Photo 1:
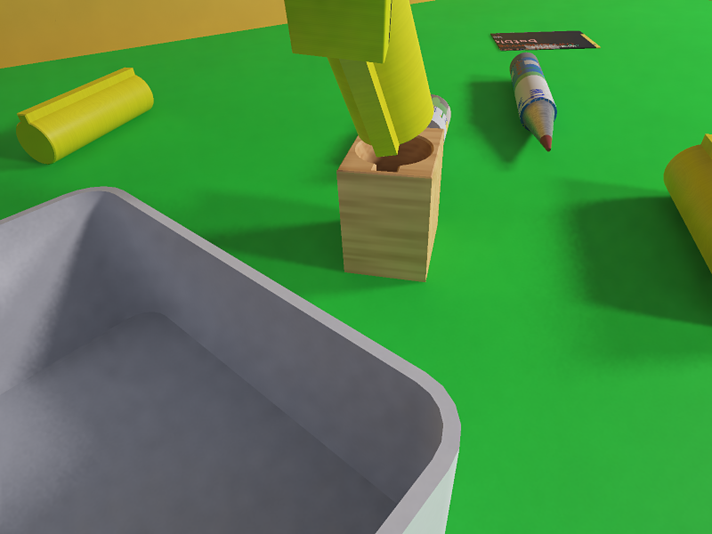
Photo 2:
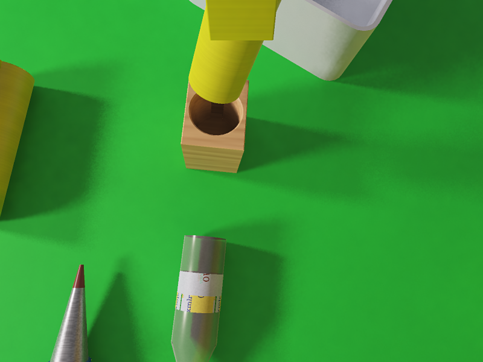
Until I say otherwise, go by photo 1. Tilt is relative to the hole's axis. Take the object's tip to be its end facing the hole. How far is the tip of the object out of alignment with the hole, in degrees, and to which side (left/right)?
15 degrees, right
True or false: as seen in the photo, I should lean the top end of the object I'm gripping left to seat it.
False
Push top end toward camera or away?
away
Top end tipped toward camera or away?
toward
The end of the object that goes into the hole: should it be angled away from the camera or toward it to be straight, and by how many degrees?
Toward the camera, 16°
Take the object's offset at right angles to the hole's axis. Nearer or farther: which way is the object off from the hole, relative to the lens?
Nearer
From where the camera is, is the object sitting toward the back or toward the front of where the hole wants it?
front
